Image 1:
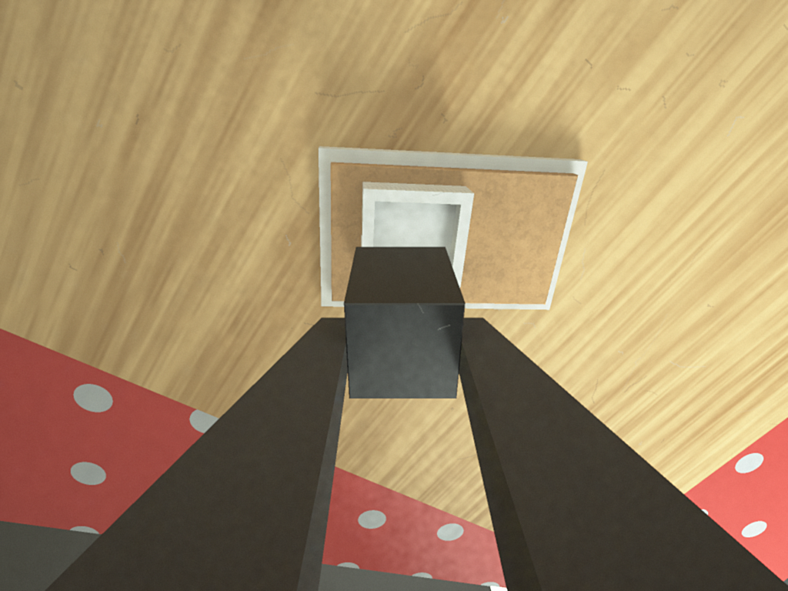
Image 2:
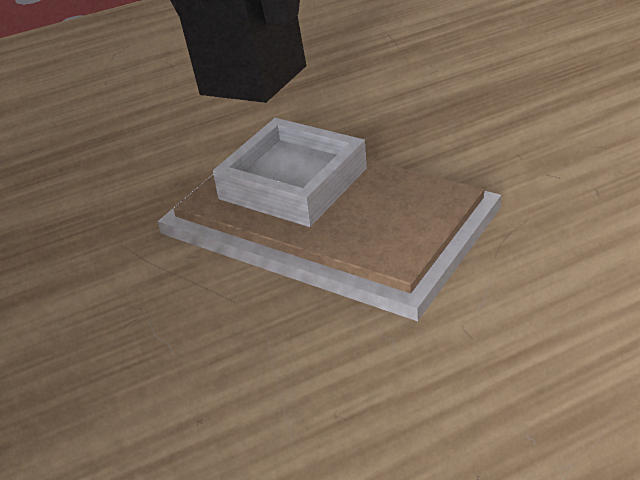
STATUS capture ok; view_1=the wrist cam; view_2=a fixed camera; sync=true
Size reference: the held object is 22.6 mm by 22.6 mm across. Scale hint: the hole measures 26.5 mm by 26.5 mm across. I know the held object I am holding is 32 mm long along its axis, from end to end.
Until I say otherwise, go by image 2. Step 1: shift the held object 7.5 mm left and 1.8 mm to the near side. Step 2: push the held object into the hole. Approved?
Not yet. That move goes the wrong way. Tilt the held object's rear end 4° right and 3° to the near side, pivoting on its leading end. Roll it 3° clockwise, as seen from its rear end. Move the held object 7.5 mm right and 1.8 mm to the near side. Then slide it straight in.
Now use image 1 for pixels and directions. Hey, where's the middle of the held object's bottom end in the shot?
(400,286)
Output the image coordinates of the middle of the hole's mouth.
(414,244)
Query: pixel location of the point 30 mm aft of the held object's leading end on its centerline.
(403,349)
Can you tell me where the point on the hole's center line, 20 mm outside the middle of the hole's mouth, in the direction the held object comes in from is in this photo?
(424,268)
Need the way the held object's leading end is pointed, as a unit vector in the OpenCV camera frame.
[0.00, -0.45, 0.89]
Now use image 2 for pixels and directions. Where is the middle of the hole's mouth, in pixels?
(289,154)
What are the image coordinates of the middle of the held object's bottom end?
(253,81)
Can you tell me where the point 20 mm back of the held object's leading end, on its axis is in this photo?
(239,14)
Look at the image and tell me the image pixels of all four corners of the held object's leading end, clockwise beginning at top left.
(199,95), (242,60), (306,66), (266,103)
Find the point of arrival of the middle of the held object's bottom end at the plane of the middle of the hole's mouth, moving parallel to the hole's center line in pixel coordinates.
(264,155)
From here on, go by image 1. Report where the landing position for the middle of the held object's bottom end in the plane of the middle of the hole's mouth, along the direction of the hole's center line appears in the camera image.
(392,253)
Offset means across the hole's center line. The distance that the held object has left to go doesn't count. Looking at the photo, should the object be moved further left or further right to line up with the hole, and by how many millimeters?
Further right, 7.7 mm
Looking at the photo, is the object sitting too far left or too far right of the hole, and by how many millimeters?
Too far left, 7.7 mm
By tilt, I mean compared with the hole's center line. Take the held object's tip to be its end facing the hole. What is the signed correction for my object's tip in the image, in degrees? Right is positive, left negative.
-4°
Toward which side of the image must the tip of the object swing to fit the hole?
Left
